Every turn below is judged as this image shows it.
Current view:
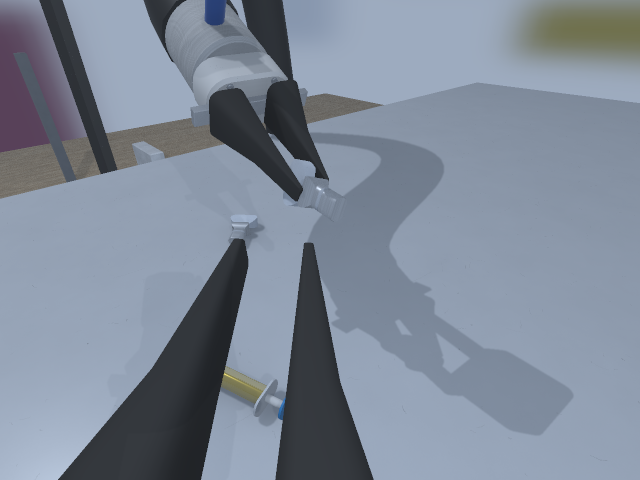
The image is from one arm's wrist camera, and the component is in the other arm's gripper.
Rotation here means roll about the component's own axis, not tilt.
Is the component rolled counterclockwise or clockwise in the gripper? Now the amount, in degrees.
clockwise, 23 degrees

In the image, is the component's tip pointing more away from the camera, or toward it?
toward
